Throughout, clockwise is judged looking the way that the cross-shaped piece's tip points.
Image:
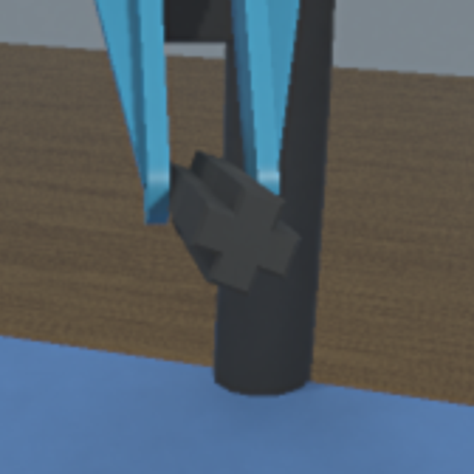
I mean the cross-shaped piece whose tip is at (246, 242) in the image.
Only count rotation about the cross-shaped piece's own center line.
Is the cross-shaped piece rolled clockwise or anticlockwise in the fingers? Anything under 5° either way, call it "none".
Anticlockwise
